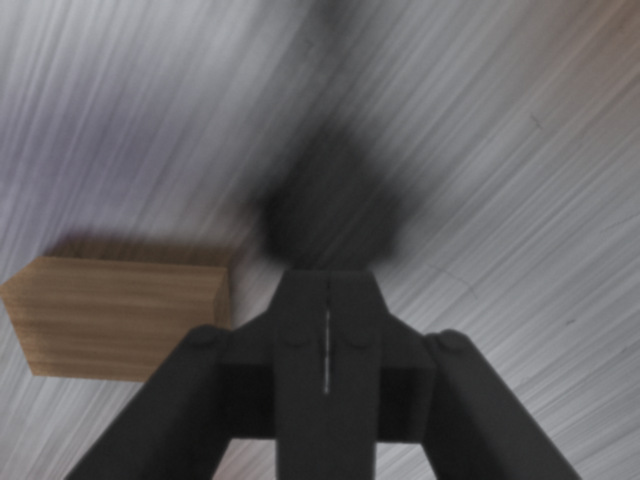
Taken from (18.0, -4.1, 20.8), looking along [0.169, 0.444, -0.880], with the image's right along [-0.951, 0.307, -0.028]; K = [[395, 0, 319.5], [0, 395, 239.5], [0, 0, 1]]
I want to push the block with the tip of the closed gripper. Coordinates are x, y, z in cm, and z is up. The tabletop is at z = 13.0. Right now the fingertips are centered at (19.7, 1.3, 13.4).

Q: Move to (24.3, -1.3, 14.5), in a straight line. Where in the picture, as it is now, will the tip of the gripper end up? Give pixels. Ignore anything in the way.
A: (68, 290)

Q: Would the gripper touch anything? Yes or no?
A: Yes
